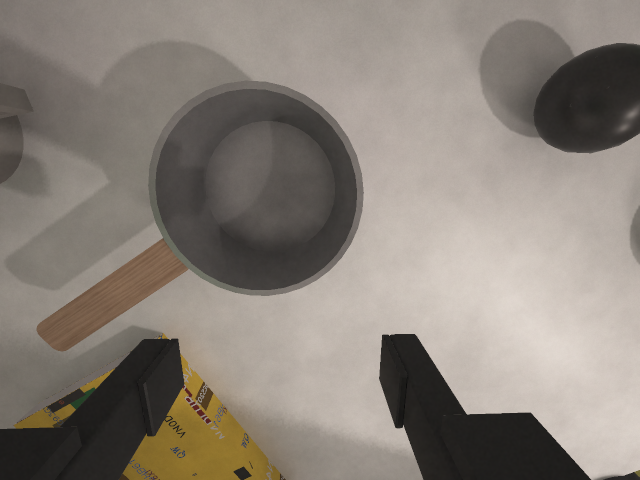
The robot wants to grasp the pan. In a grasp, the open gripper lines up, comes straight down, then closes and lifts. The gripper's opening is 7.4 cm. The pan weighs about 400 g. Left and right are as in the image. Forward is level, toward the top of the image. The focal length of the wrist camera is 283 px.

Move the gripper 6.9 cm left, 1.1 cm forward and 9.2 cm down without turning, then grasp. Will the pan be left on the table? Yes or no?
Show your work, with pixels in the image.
Open fingertips: (134, 257) and (246, 256)
Their height above the table: 2.4 cm
Way in: a finger hits the pan at (239, 287).
Answer: Yes

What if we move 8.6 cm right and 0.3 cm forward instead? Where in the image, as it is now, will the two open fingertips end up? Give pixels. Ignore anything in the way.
(412, 349) and (599, 345)

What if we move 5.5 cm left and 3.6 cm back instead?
(51, 444) and (240, 437)

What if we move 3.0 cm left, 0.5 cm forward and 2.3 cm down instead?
(133, 318) and (301, 315)

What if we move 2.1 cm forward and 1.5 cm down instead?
(191, 290) and (373, 287)
